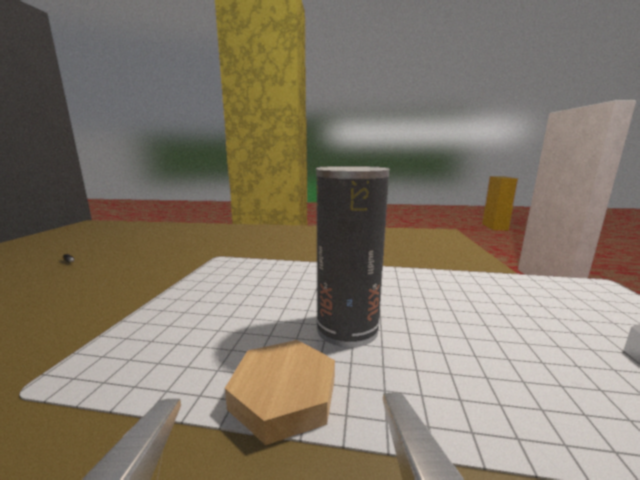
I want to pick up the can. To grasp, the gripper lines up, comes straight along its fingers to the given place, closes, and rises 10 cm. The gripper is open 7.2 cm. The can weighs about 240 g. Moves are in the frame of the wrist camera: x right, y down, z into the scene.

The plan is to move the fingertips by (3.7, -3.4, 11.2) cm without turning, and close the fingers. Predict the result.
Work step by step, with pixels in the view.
Open fingertips: (302, 272) and (400, 271)
Their height above the table: 6.1 cm
Way in: clear.
The fingers overlap it by 0.4 cm from their tips.
They meet a corner or a slope.
That's too steep for friction to hold.
Answer: It slips out as the fingers close.
